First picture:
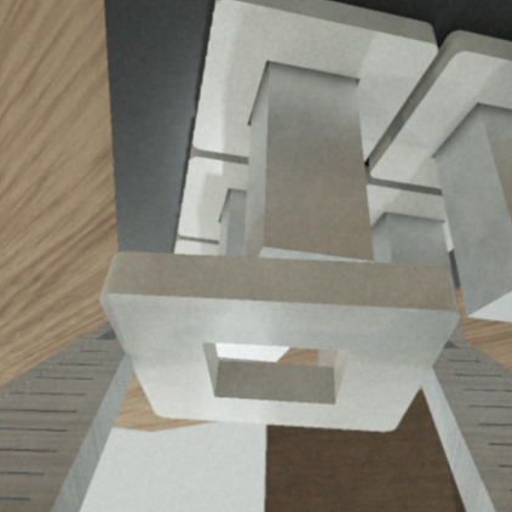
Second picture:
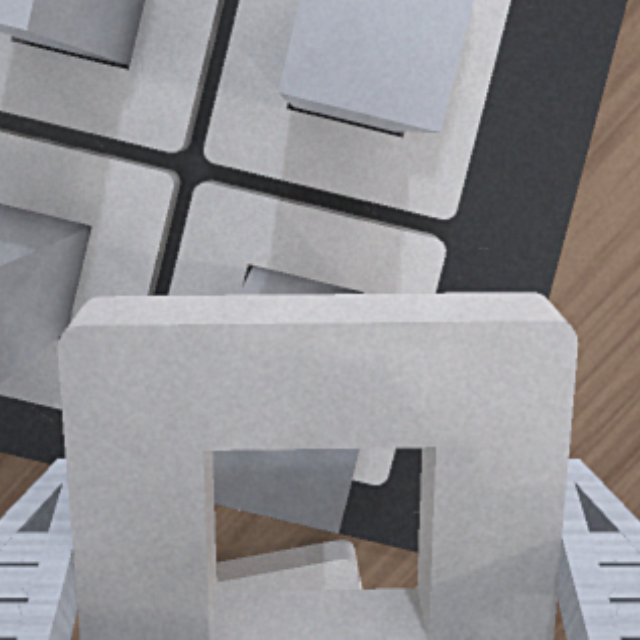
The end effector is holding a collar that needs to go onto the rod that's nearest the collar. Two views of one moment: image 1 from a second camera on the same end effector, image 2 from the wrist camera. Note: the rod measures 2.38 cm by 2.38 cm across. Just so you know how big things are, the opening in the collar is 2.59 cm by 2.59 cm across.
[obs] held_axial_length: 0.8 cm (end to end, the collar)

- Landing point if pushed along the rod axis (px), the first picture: (277, 272)
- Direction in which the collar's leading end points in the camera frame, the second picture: [-0.03, -0.21, 0.98]
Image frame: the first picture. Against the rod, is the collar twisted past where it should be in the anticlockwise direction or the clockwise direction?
anticlockwise
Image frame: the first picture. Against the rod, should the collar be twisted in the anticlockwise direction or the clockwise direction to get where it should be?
clockwise
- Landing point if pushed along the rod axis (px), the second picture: (317, 452)
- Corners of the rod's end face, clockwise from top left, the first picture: (263, 246), (374, 261), (335, 301), (241, 290)
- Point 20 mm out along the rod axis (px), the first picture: (304, 368)
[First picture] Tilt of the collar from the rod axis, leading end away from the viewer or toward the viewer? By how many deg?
Away, 10°
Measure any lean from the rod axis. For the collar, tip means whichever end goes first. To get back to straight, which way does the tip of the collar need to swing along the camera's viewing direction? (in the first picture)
Toward the camera
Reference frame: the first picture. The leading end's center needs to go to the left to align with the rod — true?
No
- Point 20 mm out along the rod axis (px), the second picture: (269, 507)
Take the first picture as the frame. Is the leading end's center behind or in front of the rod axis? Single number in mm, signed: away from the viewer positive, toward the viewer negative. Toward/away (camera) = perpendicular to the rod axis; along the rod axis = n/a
-2.5
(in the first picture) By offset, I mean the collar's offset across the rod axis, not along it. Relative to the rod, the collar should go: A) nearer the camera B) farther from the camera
B
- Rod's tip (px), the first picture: (303, 277)
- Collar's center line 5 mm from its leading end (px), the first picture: (275, 360)
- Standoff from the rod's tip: 14.4 mm
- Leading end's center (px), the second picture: (317, 502)
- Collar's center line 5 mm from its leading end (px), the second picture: (319, 530)
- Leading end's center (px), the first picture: (276, 336)
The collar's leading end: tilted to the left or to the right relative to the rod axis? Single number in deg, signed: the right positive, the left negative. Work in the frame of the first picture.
1
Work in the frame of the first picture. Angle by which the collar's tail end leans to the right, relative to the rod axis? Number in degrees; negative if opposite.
-1
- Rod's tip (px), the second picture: (278, 436)
